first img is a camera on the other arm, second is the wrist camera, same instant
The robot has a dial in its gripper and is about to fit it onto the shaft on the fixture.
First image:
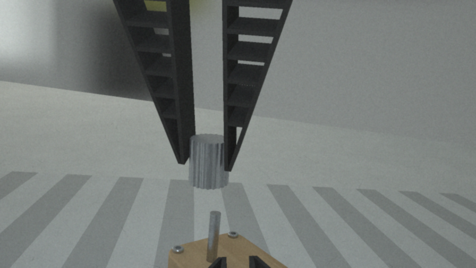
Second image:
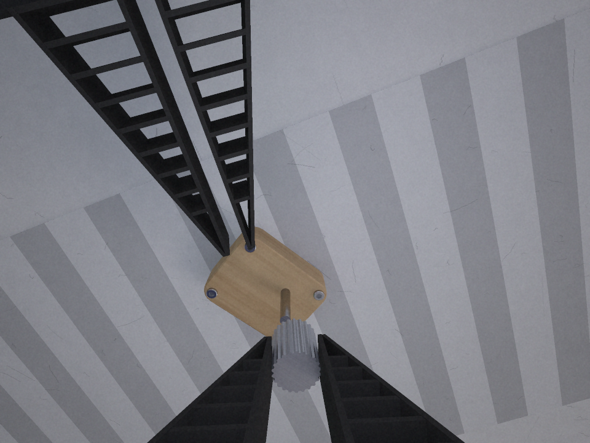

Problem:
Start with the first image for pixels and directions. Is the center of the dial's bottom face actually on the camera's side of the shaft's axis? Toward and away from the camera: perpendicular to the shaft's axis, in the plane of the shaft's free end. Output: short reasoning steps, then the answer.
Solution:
The first image: leading end at (208, 182), shaft at (215, 212)
The second image: leading end at (293, 337), shaft at (285, 320)
Let g be the gap along the axis, d the offset away from the first image's camera, and s the offset to the right in the first image
s ≈ -4.4 mm
In the first image it looks 13.4 mm out along the axis: 0.92 g + 0.4 d + 0.01 s = 13.4
In the second image it looks 6.7 mm out along the axis: 0.6 g + 0.77 d + 0.23 s = 6.7
Solving: g = 15.5 mm, d = -2.1 mm
Answer: Yes
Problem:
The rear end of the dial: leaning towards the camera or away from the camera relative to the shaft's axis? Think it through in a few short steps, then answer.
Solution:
If it were straight, the dial would be seen about 71° from end-on
It's seen about 69° from end-on
Its rear end leans 71 - 69 = 2° towards the camera, so its leading end points away from the camera
Answer: Towards
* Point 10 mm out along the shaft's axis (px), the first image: (217, 192)
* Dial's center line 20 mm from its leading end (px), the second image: (296, 371)
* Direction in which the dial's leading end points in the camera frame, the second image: [-0.05, -0.29, 0.96]
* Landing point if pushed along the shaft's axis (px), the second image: (293, 314)
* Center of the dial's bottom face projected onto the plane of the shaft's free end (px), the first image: (206, 214)
